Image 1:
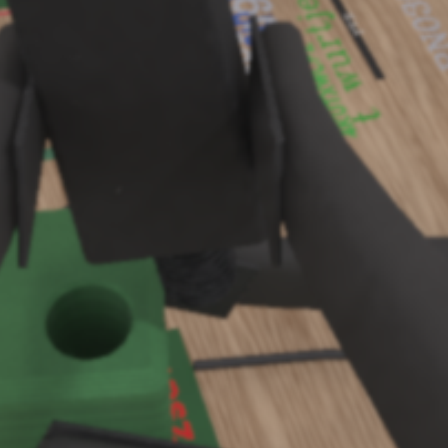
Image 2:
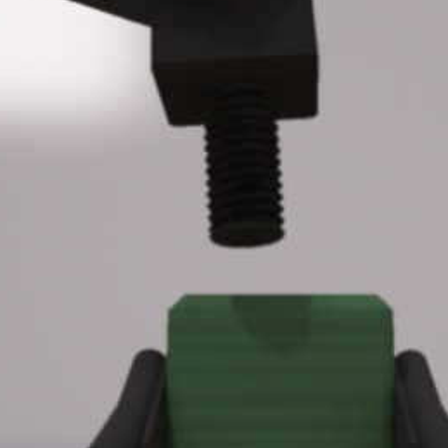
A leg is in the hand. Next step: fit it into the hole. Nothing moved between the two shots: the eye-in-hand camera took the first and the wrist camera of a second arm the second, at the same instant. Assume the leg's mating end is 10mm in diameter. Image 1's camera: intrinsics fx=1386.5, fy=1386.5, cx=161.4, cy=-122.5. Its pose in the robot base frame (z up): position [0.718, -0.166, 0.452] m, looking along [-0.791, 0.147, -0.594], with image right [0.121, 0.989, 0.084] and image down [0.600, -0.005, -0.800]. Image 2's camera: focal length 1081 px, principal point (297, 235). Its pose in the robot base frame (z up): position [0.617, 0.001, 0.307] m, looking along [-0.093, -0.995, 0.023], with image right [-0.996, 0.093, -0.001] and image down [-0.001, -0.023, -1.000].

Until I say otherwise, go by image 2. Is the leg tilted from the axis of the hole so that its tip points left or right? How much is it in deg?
3° right

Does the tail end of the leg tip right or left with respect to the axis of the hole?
left

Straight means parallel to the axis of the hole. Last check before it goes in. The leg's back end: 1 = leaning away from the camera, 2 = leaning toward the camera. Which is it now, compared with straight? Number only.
1

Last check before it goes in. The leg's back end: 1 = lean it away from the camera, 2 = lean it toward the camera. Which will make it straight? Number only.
2

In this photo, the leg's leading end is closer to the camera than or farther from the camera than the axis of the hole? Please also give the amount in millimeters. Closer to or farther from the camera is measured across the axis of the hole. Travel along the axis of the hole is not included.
14.4 mm closer

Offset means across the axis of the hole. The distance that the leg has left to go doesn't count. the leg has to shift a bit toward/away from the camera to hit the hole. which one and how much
away, 14.4 mm
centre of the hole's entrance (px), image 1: (88, 319)
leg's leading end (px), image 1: (199, 274)
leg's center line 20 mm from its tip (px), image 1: (173, 177)
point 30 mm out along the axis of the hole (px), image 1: (68, 160)
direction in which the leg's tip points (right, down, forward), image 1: [0.17, 0.75, 0.64]
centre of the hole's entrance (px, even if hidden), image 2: (243, 299)
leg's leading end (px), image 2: (247, 238)
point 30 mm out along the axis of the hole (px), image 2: (244, 90)
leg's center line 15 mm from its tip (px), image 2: (241, 128)
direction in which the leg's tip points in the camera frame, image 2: [0.07, 0.96, -0.28]
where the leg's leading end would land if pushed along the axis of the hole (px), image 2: (247, 288)
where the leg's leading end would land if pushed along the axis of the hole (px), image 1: (200, 305)
